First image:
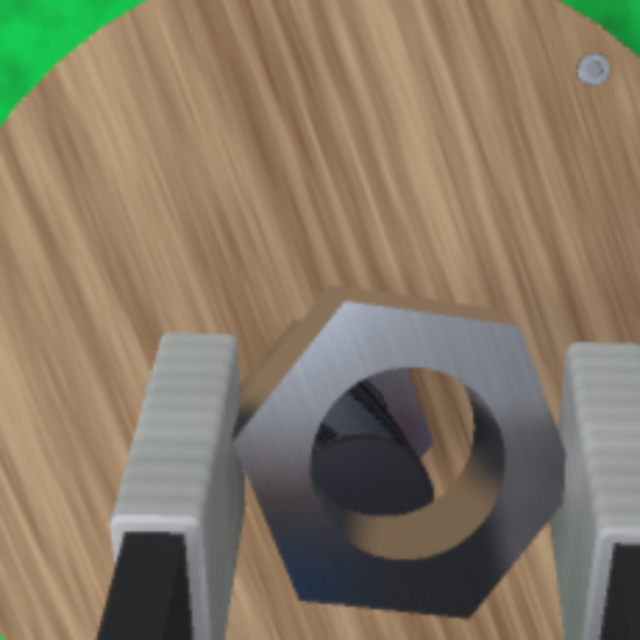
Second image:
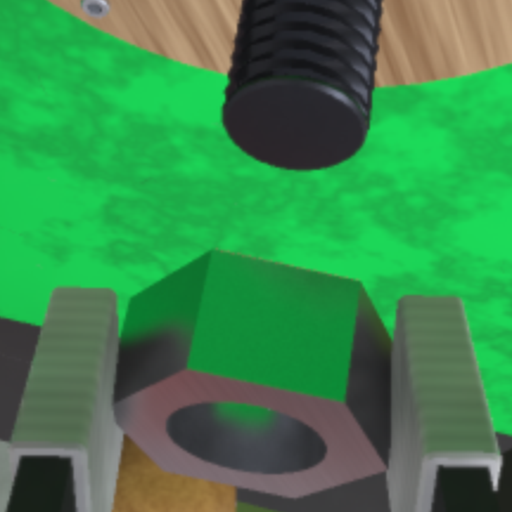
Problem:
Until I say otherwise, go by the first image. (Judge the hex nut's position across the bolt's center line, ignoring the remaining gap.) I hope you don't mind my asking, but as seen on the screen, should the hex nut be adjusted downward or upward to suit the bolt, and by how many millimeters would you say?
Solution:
Downward, 14 mm
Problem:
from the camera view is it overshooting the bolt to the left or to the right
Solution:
to the right
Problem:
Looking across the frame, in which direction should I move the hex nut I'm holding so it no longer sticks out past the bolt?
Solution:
To the left.
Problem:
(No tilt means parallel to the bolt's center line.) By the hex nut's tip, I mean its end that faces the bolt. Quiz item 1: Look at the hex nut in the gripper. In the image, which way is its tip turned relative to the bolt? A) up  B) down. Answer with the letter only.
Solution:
A
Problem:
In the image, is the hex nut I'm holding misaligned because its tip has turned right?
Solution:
No
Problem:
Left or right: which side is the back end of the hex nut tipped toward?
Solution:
Right
